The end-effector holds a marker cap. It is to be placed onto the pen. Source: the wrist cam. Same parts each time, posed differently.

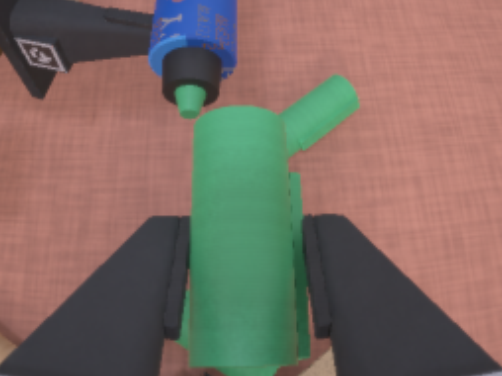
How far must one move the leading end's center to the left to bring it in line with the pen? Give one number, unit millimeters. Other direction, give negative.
+11.1
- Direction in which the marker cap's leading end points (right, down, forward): [-0.01, -0.85, 0.53]

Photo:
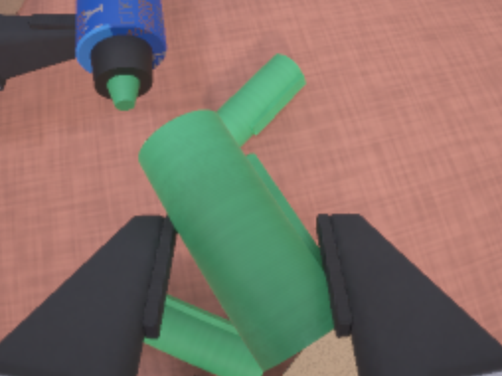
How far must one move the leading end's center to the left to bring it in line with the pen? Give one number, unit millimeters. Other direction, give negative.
+10.7
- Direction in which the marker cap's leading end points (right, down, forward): [-0.52, -0.74, 0.44]

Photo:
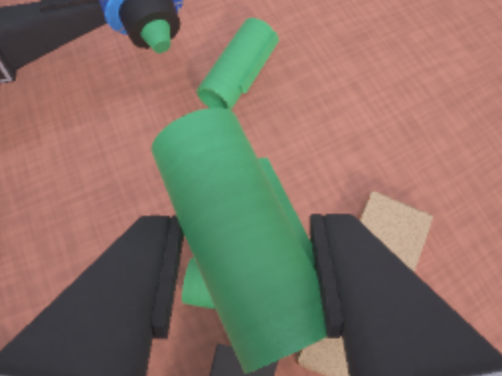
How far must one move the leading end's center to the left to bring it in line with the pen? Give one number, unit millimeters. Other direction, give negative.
-1.1
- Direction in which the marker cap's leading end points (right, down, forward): [-0.40, -0.77, 0.50]

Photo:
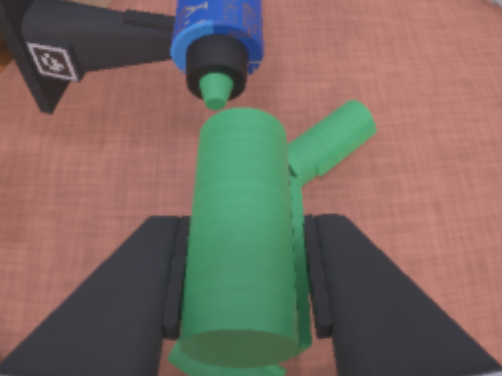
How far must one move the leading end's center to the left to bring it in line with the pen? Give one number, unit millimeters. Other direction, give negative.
+6.1
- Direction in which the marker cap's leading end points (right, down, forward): [0.02, -0.65, 0.76]
